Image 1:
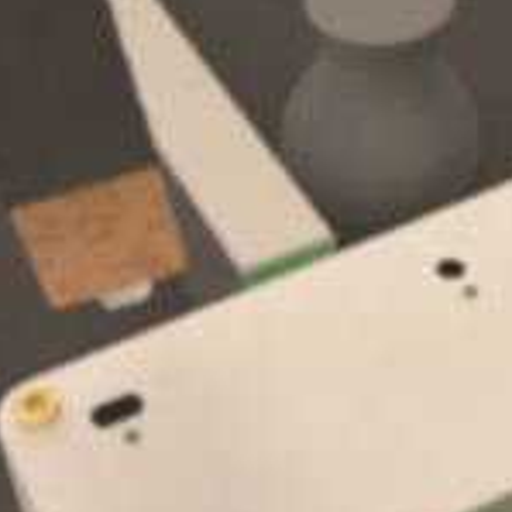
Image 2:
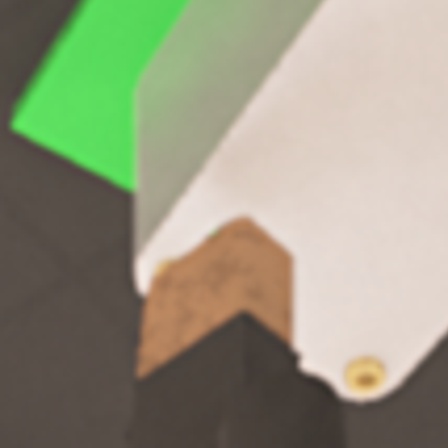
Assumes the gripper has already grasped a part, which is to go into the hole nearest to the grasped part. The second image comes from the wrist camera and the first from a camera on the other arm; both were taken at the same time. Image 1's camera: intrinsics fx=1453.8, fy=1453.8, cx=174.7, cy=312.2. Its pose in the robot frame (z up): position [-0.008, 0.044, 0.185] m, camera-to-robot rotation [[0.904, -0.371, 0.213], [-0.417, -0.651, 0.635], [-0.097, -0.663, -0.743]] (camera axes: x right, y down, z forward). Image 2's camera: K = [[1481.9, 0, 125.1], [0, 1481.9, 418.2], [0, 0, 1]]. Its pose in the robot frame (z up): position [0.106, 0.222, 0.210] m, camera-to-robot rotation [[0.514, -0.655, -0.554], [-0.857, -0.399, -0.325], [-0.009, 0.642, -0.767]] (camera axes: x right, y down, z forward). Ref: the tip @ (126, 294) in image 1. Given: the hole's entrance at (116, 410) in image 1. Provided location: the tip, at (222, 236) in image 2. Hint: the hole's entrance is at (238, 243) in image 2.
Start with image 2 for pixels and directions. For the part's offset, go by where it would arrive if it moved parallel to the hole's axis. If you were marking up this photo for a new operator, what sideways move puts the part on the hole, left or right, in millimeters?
Right, 2 mm
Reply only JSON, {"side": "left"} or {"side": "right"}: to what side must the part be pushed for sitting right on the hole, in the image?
{"side": "right"}
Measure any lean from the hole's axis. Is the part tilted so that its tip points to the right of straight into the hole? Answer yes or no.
yes
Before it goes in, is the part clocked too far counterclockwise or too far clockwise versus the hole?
clockwise
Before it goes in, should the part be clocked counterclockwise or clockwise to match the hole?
counterclockwise
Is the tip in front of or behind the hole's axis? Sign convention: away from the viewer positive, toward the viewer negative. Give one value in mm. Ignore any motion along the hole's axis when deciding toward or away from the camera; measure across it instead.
-9
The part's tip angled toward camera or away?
toward
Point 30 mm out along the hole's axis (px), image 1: (82, 242)
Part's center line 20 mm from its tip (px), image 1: (83, 183)
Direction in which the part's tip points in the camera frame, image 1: [0.21, 0.61, 0.76]
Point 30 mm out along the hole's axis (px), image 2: (251, 382)
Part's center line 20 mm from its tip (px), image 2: (217, 346)
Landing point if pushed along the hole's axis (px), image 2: (219, 187)
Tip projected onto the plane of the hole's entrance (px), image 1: (137, 355)
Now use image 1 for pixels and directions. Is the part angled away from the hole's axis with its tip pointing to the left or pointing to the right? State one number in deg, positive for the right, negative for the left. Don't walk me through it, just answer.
+7.3
